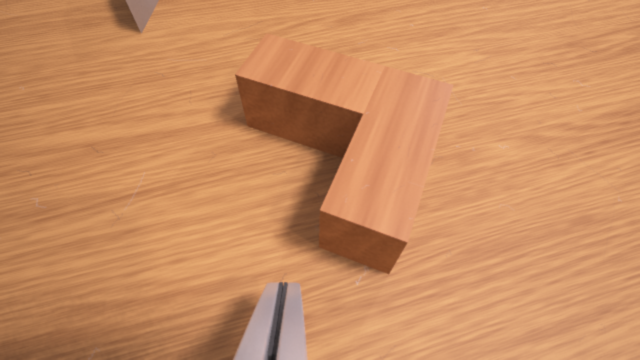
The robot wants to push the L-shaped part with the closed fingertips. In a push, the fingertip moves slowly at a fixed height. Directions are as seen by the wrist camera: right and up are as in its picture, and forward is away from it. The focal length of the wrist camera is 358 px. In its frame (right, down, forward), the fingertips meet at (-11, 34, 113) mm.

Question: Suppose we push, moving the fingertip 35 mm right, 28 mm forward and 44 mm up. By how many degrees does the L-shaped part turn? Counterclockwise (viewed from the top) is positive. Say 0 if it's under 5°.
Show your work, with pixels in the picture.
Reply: The push goes from (283, 287) to (380, 155).
In the picture, it goes mostly up.
The center of mass is at (352, 134). Projected to the push's height, it's at (353, 121).
The push's line passes right of the center of mass.
Pushing up, right of the center of mass, turns it counterclockwise.
Answer: 20

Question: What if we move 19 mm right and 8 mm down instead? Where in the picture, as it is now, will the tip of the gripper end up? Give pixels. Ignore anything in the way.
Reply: (343, 313)
